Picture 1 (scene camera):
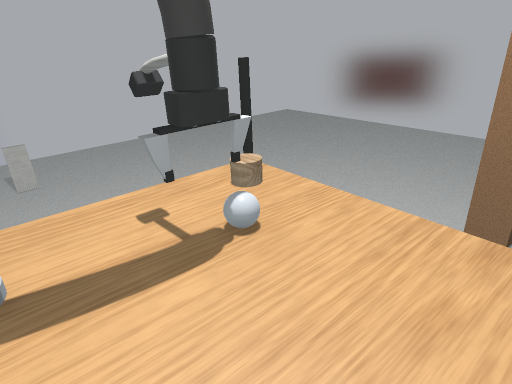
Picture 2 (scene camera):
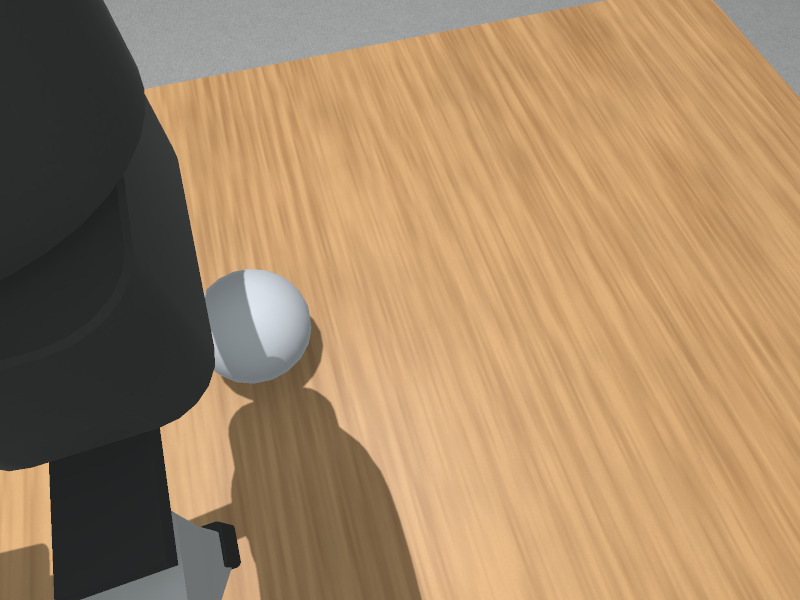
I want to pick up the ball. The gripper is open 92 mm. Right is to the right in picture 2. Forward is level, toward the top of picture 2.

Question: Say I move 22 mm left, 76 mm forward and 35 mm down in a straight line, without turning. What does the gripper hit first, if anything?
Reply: Nothing
